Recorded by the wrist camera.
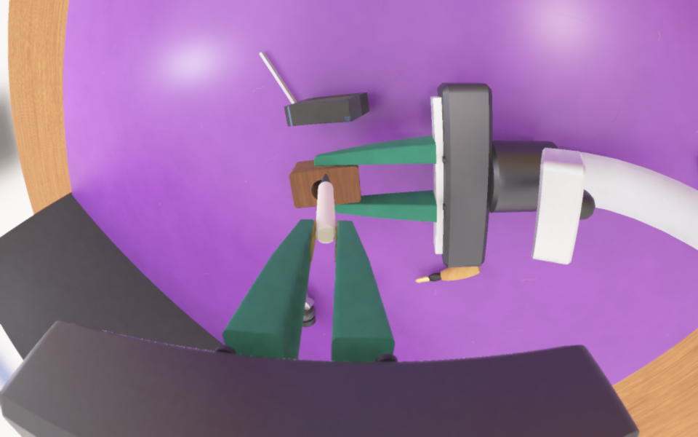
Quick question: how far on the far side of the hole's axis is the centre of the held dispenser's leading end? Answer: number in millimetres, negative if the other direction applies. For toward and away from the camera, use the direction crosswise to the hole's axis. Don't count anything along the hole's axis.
-12
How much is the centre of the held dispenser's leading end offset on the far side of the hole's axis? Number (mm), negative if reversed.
-12
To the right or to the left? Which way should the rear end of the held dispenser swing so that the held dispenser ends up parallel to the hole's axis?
Left
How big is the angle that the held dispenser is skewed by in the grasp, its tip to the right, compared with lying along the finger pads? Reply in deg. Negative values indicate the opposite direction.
-3
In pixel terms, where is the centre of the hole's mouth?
(322, 190)
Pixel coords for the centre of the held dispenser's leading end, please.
(325, 174)
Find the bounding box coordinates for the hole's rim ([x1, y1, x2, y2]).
[311, 179, 333, 200]
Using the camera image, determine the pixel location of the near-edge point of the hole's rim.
(324, 180)
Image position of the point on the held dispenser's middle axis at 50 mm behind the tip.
(325, 199)
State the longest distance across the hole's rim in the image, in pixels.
22 px
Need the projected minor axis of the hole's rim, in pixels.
21 px
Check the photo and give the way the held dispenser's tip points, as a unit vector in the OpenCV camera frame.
[-0.06, -0.42, 0.90]
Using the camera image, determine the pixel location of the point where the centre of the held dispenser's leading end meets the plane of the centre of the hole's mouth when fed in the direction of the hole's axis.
(325, 174)
